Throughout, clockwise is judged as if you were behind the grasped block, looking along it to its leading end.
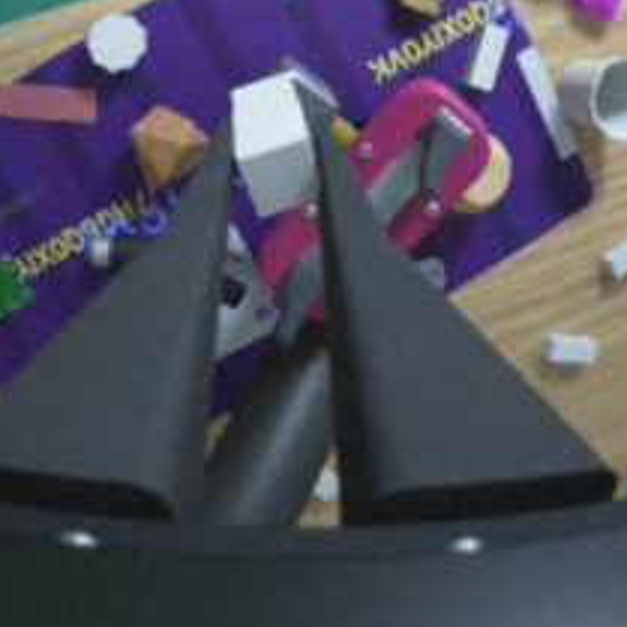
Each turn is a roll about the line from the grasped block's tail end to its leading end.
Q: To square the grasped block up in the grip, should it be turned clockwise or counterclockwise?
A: Clockwise
